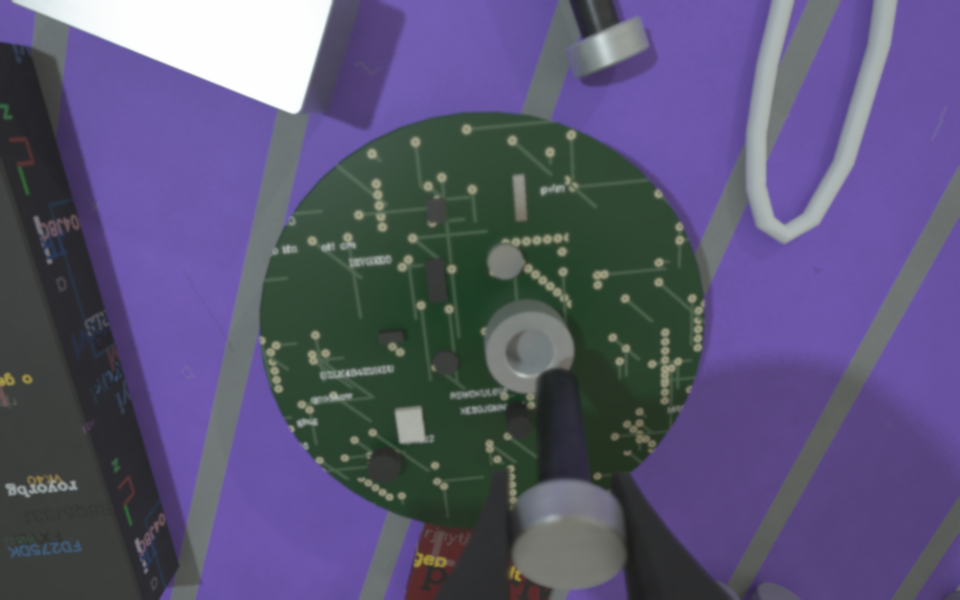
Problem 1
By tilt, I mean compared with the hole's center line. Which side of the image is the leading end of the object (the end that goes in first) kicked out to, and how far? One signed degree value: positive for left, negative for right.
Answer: -10°
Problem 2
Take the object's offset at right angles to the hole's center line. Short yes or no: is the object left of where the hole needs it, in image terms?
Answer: No
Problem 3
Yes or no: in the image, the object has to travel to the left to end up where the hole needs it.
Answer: Yes
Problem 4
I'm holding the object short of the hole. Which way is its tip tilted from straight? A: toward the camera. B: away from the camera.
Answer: A
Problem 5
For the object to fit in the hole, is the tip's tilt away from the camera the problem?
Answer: No
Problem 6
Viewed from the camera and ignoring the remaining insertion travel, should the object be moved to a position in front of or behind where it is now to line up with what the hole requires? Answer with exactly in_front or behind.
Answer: in_front
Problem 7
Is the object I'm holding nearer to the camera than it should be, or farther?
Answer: It's farther than it should be.
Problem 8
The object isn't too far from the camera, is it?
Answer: Yes, it is.
